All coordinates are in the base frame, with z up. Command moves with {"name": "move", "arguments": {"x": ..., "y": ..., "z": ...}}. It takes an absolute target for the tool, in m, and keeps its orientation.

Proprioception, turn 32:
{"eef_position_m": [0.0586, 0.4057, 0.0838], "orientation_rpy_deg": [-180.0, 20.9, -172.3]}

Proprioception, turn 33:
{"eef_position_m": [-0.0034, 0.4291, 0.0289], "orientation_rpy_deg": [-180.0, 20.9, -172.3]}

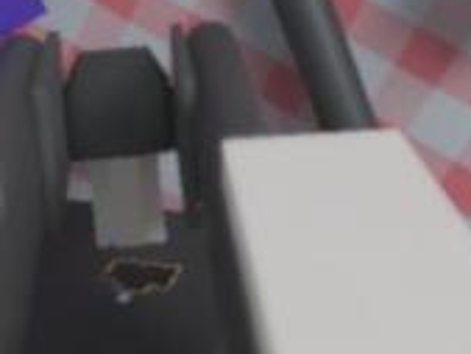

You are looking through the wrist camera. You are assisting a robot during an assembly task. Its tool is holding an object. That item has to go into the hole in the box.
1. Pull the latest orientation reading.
[-180.0, 20.9, -172.3]
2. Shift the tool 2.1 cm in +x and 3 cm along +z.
{"name": "move", "arguments": {"x": 0.0176, "y": 0.4291, "z": 0.0589}}
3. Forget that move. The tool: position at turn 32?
[0.0586, 0.4057, 0.0838]
